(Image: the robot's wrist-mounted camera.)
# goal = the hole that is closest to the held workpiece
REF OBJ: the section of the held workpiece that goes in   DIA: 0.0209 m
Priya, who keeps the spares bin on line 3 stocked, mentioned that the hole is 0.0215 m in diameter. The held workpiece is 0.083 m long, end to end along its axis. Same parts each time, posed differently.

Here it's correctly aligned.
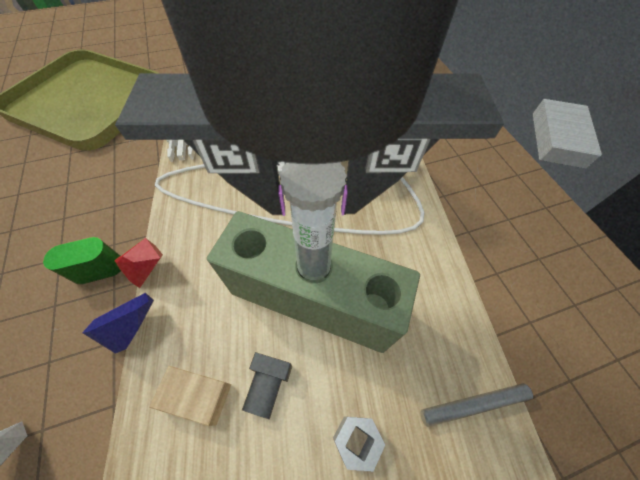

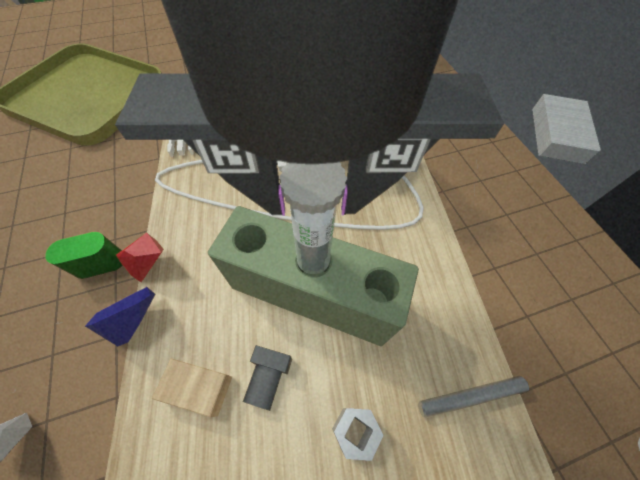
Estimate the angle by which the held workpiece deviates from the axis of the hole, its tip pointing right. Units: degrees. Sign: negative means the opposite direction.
-0.2
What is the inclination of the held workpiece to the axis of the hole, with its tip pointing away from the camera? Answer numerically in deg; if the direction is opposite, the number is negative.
+3.0
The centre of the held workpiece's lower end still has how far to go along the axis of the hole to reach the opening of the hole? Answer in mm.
1.8 mm

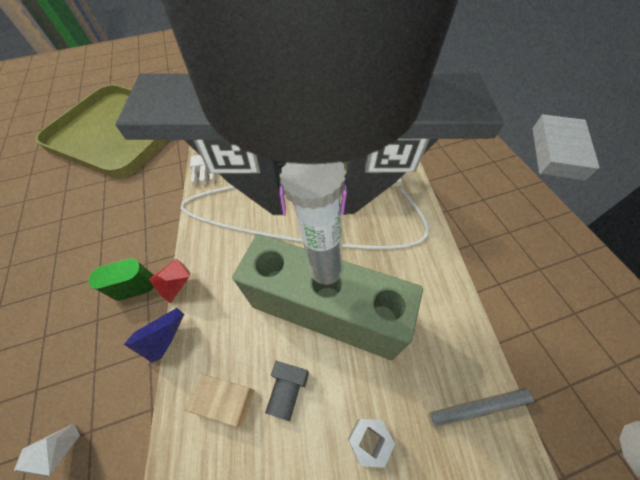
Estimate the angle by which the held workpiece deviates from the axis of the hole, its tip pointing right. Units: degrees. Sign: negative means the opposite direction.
+3.1
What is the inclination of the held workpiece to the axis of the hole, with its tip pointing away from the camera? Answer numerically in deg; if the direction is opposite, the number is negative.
-1.7
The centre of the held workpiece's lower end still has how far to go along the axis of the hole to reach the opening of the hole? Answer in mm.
28.0 mm

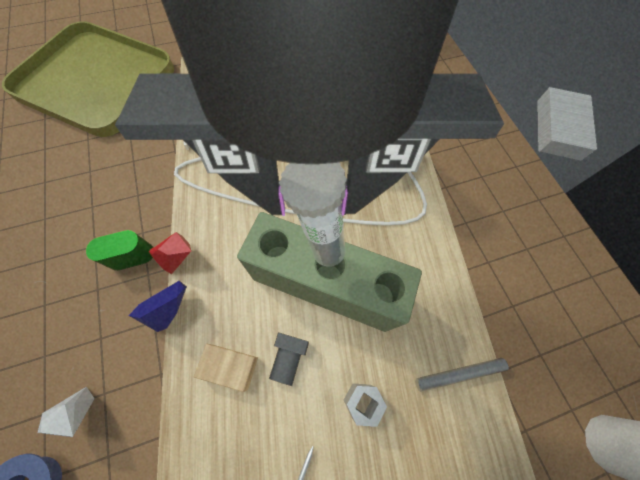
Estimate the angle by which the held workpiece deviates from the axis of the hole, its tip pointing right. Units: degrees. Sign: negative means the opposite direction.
+7.5
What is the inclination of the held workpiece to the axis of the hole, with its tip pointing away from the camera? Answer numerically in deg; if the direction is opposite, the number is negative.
+2.0
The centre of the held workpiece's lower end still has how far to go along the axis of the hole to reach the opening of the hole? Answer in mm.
29.2 mm

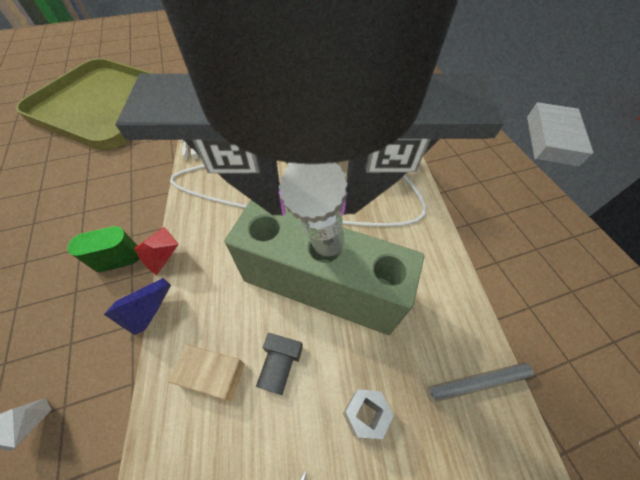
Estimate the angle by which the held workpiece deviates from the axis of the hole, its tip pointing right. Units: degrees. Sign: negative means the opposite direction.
+5.3
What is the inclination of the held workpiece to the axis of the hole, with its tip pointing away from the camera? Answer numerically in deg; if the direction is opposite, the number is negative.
+17.5
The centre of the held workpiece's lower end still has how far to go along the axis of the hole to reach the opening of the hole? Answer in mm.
10.2 mm
